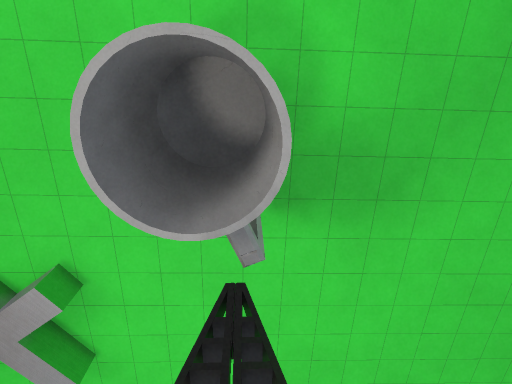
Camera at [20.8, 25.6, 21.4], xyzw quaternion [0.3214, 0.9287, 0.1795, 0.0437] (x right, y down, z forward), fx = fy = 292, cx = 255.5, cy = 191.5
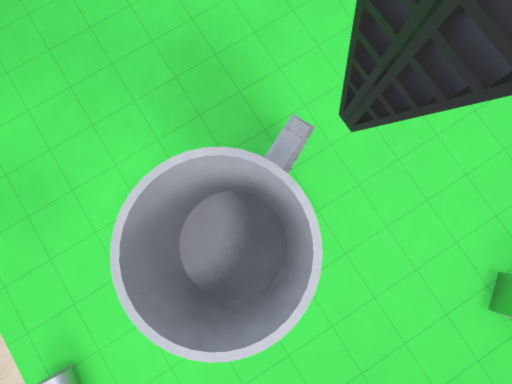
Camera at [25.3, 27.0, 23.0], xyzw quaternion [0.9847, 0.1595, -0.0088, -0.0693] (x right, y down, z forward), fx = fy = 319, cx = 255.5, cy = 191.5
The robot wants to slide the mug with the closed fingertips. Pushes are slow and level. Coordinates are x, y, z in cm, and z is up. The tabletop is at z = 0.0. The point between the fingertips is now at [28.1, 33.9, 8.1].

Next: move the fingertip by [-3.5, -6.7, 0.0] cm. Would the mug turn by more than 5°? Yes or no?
No

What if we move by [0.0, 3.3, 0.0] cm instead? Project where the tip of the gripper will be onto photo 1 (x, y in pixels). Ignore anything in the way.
[270, 324]

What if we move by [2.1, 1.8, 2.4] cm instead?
[225, 363]

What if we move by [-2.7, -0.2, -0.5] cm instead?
[271, 256]

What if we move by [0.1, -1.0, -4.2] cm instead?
[226, 240]

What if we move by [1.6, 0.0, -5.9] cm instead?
[221, 248]

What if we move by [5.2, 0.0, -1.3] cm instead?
[172, 318]

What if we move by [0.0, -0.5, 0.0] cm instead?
[230, 284]

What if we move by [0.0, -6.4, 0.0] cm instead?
[153, 209]
